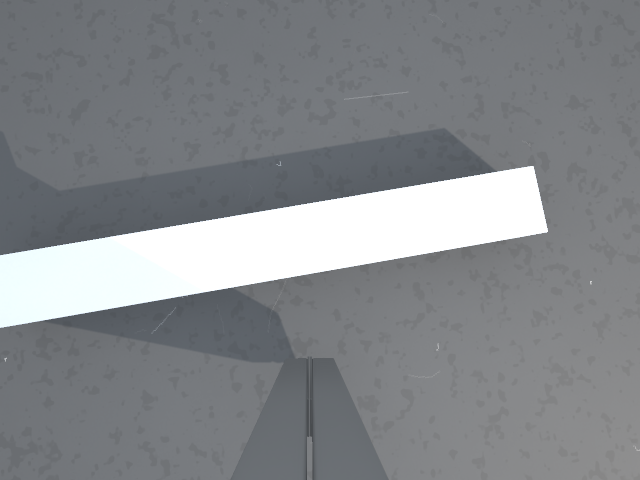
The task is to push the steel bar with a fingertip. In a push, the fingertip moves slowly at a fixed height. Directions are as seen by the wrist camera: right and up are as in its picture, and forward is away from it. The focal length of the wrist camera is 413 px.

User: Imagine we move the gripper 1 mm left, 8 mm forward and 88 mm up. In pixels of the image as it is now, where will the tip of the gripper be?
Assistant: [308, 119]

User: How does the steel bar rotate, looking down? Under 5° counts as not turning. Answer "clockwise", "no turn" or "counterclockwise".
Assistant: counterclockwise
